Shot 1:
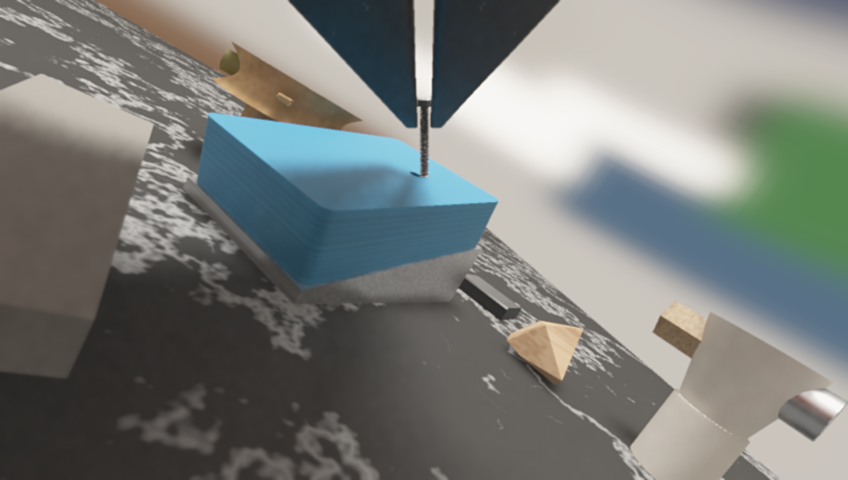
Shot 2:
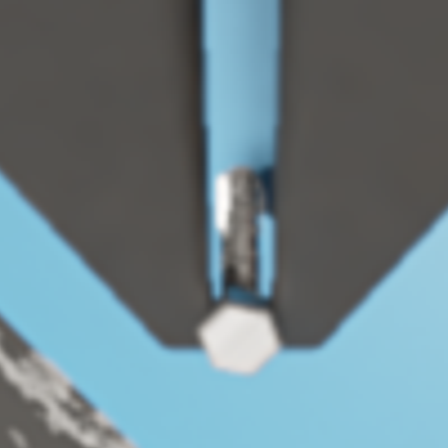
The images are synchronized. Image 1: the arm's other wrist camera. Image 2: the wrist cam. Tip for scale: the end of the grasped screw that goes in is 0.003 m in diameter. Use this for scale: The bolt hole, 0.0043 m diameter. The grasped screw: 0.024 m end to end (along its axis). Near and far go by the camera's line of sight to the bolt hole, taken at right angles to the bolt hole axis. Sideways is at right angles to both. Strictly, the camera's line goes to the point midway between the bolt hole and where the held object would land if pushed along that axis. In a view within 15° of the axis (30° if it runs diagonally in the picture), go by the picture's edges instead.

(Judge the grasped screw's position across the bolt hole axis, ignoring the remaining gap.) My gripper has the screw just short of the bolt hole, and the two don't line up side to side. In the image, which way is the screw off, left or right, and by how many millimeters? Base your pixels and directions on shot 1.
Right, 2.6 mm
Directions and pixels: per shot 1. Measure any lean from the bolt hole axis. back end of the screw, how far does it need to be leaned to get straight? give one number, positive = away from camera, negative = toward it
+3°
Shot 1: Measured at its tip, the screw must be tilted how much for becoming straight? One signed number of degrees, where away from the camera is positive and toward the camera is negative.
-3°
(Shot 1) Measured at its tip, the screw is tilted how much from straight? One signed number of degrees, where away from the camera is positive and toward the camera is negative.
+3°
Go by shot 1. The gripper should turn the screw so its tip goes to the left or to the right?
So the tip goes to the left.
